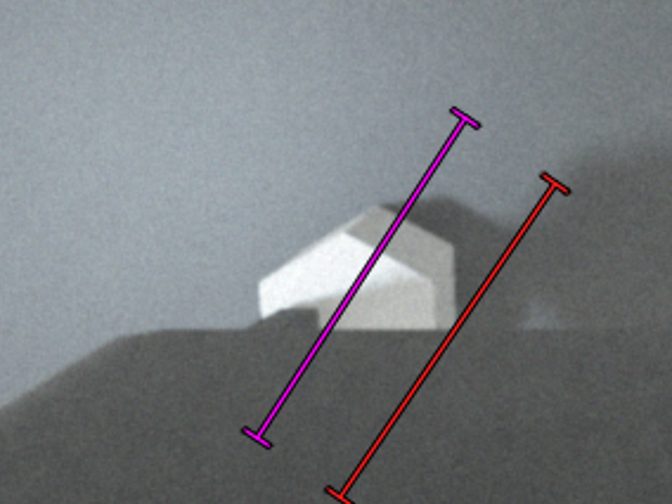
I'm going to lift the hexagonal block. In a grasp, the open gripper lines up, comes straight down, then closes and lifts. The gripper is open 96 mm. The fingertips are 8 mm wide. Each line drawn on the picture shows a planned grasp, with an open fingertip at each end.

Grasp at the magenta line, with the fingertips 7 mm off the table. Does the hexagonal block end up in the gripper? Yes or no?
Yes
